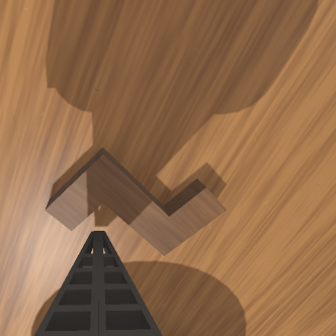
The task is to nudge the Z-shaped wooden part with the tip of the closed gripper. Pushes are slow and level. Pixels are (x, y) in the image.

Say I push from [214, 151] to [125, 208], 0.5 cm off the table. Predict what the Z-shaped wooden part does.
It slides along with almost no turn.
